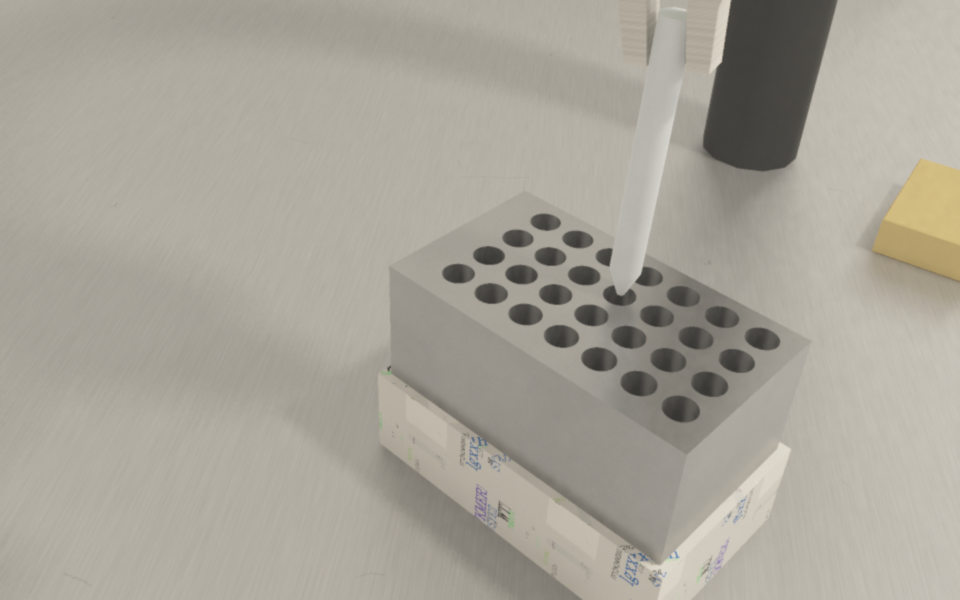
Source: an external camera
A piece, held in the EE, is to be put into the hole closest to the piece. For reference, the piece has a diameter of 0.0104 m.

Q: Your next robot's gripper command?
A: Tilt the piece's top 3.6 degrees toward the camera, pivoting on its lower end. Shift the piece 1 mm toward the camera. Then guide it straight in.
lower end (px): [620, 293]
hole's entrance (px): [619, 295]
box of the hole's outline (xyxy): [602, 285, 636, 305]
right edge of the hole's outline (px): [636, 297]
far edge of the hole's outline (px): [621, 285]
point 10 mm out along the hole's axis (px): [623, 271]
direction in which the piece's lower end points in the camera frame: [-0.08, 0.81, 0.58]
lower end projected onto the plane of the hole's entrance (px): [620, 293]
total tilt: 4.1 degrees
